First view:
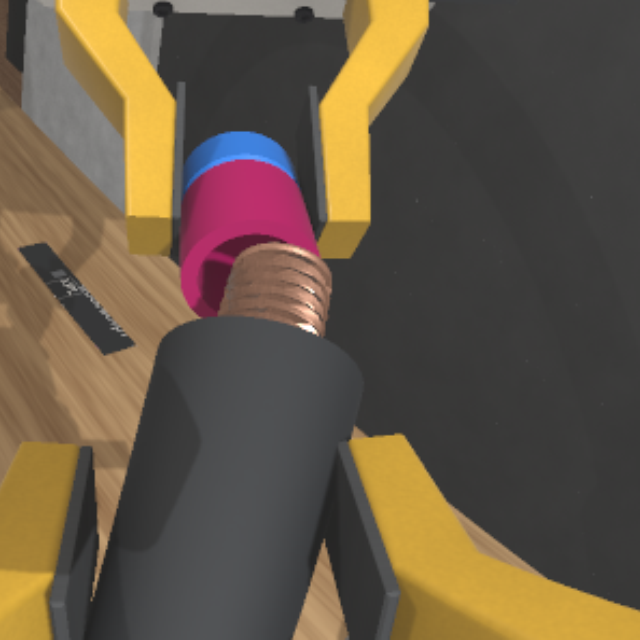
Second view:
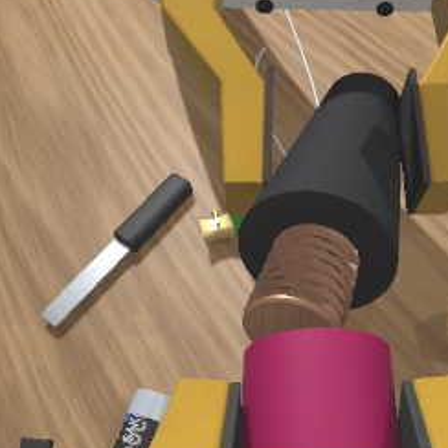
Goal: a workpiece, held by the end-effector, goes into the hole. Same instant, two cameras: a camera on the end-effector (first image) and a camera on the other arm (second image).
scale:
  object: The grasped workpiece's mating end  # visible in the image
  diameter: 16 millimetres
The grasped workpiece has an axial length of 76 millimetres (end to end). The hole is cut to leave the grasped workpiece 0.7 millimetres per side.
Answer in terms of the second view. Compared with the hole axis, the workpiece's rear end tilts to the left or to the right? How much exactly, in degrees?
14.2° right

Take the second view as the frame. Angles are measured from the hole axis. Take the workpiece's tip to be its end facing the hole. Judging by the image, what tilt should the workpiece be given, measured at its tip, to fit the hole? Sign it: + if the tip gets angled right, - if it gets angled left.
14.2°

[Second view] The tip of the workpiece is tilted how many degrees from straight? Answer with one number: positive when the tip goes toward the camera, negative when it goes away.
+16.9°

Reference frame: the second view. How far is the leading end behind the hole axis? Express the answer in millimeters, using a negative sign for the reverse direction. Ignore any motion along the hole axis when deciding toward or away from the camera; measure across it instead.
-3

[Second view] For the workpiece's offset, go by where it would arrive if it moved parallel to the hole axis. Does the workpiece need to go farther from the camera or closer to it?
Farther from the camera, by 3 mm.

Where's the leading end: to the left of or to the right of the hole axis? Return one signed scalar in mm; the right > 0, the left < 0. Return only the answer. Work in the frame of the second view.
-4

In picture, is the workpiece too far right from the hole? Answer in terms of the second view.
No
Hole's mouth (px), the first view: (252, 278)
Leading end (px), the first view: (282, 273)
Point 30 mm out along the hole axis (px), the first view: (271, 414)
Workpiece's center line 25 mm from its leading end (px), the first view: (249, 412)
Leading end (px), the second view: (289, 333)
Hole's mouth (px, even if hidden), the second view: (317, 357)
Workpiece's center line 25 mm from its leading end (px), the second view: (322, 235)
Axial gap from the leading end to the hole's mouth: 3 mm
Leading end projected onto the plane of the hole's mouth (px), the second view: (289, 350)
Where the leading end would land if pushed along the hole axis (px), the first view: (280, 263)
